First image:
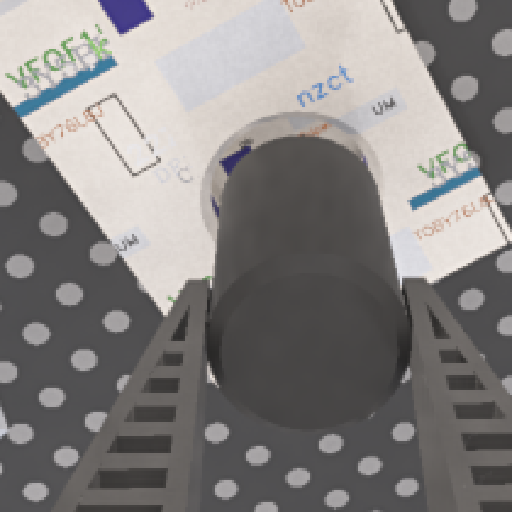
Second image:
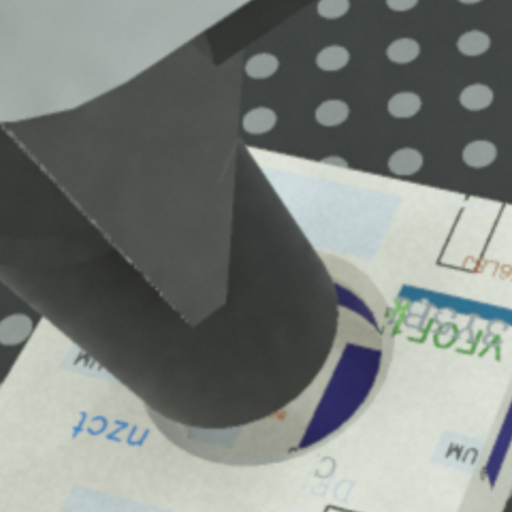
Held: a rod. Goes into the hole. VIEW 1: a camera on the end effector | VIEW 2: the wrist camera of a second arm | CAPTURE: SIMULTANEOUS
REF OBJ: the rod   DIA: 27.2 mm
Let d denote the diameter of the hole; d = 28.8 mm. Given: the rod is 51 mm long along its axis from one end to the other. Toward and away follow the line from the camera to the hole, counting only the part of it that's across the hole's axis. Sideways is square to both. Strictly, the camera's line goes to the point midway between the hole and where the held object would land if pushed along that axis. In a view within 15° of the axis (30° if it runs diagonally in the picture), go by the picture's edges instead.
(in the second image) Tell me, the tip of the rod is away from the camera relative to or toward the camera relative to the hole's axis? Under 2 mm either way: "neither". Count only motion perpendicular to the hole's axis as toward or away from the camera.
neither

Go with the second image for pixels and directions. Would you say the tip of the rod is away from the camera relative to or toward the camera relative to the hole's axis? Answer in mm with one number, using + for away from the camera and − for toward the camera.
-0.3

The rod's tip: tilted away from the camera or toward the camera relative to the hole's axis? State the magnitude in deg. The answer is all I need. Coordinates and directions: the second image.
Away, 8°

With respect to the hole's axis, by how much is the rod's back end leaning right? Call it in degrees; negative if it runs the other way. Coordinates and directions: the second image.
-6

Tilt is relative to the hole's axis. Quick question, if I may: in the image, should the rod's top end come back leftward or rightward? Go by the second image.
It should come back 6° rightward.

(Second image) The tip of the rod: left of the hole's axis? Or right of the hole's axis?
Left

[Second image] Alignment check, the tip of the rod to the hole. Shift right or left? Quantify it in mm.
Right, 2.2 mm

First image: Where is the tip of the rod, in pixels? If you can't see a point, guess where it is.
(300, 206)

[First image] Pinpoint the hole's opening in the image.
(292, 195)

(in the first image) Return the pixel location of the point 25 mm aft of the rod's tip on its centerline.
(304, 269)

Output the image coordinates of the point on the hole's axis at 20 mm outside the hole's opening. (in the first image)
(308, 255)

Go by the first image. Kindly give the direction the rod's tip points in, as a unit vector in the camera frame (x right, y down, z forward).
[-0.01, -0.35, 0.94]

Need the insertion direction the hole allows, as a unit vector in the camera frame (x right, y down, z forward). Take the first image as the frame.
[-0.12, -0.46, 0.88]

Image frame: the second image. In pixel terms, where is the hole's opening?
(267, 351)

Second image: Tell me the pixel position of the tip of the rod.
(233, 329)

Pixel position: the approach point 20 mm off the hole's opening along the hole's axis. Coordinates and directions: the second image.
(219, 264)

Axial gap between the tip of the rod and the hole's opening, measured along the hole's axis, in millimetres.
7.9 mm

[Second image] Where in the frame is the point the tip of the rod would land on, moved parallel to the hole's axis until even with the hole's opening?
(252, 361)

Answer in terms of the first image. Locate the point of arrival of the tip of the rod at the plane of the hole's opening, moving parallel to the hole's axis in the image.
(294, 184)
